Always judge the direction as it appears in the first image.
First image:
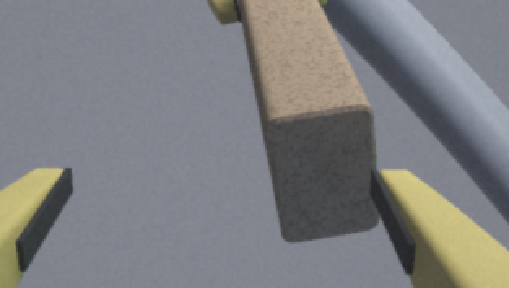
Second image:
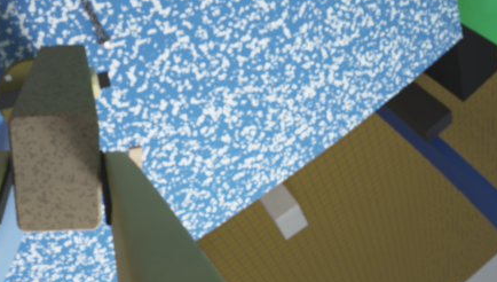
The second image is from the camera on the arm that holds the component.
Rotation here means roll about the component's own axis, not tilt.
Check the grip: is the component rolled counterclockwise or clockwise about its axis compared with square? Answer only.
clockwise
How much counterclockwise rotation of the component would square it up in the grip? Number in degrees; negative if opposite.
+3
